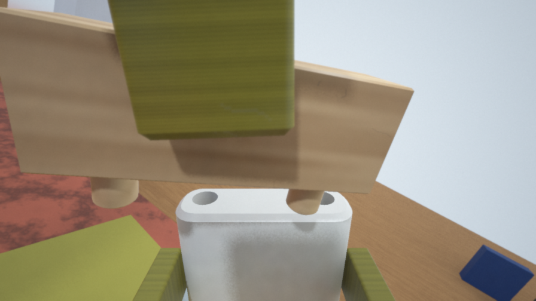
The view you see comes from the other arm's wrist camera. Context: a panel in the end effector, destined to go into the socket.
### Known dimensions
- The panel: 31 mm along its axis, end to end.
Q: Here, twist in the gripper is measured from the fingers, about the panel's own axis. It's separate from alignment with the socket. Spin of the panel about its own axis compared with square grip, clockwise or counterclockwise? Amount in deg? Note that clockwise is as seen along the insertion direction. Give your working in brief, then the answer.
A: Across its leading end, its midline runs from (94, 197) to (315, 206)
Square in the fingers, that would run from (106, 183) to (321, 219)
So it's rolled about 12° counterclockwise
So: Counterclockwise, 12°
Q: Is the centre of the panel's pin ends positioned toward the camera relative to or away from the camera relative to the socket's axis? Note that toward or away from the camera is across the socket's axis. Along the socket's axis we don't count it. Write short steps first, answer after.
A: Leading end at (217, 202), socket at (263, 197)
Gap along the axis ≈ 15.4 mm
Pushed straight in, it lands at (221, 258)
Its miss has a component of 56.5 px toward the camera
Scale that way ≈ 2.2 px/mm
Offset = 56.5 / 2.2 = 25.7 mm
So: Toward
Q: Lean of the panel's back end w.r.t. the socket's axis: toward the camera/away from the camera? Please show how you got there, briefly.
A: Leading end at (217, 202)
10 mm back along its center line: (223, 161)
If it were straight, that would be at (213, 159)
The difference has a component of 1.3 px toward the camera
At about 2.04 px/mm, that's 1.3 / 2.04 = 0.6 mm
Its back end leans asin(0.6 / 10) = 3° that way, so its leading end points away from the camera
So: Toward
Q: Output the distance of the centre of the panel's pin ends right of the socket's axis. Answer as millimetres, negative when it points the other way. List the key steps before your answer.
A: Leading end at (217, 202), socket at (263, 197)
Gap along the axis ≈ 15.4 mm
Pushed straight in, it lands at (221, 258)
Its miss has a component of 42.4 px left
Scale that way ≈ 3.51 px/mm
Offset = 42.4 / 3.51 = 12.1 mm
So: -12.1
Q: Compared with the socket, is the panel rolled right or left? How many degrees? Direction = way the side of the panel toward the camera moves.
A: Right, 11°
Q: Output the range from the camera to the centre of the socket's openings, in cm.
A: 8.6 cm
